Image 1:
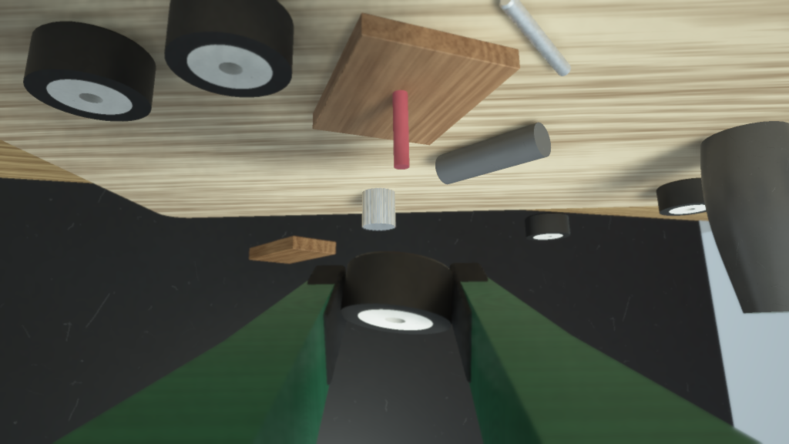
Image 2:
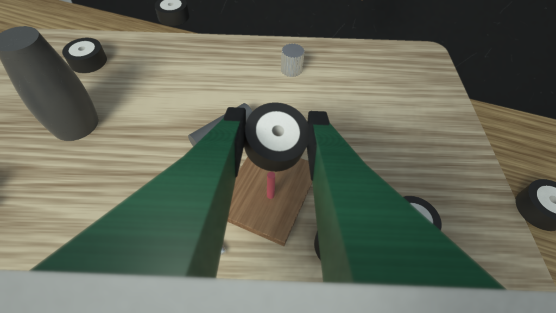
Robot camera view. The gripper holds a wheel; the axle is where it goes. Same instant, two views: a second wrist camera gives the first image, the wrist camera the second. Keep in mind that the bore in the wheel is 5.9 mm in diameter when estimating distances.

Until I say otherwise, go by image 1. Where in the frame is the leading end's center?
(400, 270)
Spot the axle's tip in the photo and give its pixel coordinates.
(401, 167)
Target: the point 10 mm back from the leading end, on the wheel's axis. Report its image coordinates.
(397, 304)
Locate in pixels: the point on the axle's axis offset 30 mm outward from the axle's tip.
(403, 263)
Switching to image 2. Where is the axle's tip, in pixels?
(271, 175)
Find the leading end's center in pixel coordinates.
(273, 143)
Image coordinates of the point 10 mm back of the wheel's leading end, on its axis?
(276, 134)
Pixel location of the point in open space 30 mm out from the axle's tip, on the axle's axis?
(272, 144)
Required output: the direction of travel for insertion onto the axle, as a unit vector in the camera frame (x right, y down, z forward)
[-0.03, 0.58, 0.81]
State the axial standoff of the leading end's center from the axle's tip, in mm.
32.2 mm
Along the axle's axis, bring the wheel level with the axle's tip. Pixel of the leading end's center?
(272, 177)
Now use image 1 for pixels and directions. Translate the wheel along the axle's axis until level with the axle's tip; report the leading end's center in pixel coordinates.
(398, 165)
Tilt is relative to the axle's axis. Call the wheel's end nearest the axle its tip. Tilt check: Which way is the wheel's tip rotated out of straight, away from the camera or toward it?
The tip is rotated 13° away from the camera.
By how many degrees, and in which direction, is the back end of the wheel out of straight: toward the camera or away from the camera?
13°, toward the camera
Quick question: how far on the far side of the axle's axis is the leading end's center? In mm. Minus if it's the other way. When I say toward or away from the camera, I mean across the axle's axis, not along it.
-1.4
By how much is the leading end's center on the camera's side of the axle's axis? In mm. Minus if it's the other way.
1.4
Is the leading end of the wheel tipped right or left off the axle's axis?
Right
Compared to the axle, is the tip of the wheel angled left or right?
Right.
